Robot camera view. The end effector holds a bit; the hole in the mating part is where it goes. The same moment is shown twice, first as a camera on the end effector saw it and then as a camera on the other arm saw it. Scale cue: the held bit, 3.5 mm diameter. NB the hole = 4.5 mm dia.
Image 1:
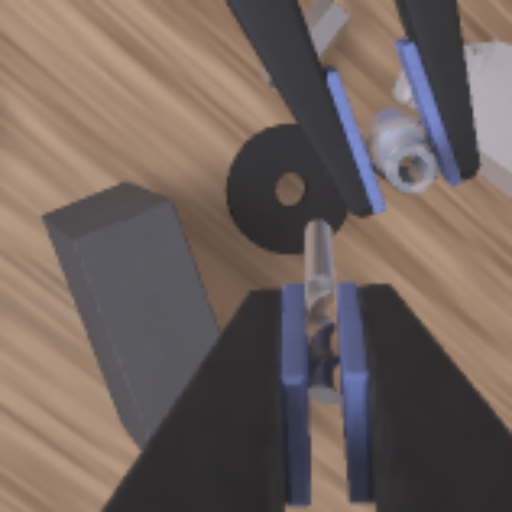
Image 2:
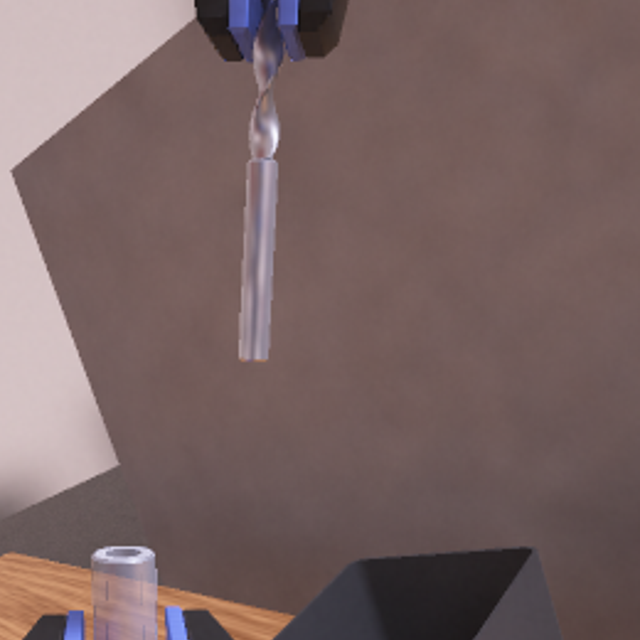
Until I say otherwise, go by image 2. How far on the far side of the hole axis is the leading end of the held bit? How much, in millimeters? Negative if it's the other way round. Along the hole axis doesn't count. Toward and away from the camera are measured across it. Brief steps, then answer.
Image 2: leading end at [253, 361], hole at [123, 552]
Image 1: leading end at [318, 232], hole at [412, 169]
Let g be the gap along the axis, d the offset away from image 2's camera, and s the offset to the right in image 2
s ≈ 16.1 mm
In image 2 it looks 22.0 mm out along the axis: 0.97 g + 0.24 d - 0.02 s = 22.0
In image 1 it looks 0.0 mm out along the axis: 0.26 g + 0.92 d - 0.3 s = 0.0
Solving: g = 23.3 mm, d = -1.3 mm
Final answer: -1.3
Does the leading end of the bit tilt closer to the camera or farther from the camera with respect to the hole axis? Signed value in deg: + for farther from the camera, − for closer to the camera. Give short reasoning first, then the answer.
If it were straight, the bit would be seen about 88° from end-on
It's seen about 89° from end-on
Its rear end leans 89 - 88 = 1° farther from the camera, so its leading end points closer to the camera
Final answer: -1
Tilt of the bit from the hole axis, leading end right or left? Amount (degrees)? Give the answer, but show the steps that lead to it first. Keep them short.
Leading end at [253, 361]
30 mm back along its center line: [266, 95]
If it were straight, that would be at [251, 95]
The difference has a component of 14.5 px right
At about 8.85 px/mm, that's 14.5 / 8.85 = 1.6 mm
Its rear end leans asin(1.6 / 30) = 3° that way, so its leading end points left
Final answer: 3 degrees left
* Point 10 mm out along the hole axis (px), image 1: [422, 184]
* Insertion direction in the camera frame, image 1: [-0.06, -0.17, 0.98]
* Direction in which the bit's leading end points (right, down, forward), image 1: [-0.01, -0.19, 0.98]
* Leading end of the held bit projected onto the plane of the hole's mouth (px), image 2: [254, 553]
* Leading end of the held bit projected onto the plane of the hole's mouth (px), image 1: [308, 190]
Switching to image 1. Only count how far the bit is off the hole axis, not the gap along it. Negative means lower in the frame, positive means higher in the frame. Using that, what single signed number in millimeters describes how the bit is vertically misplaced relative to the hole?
-3.0 mm
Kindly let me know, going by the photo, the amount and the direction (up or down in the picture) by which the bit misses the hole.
Down, 3.0 mm
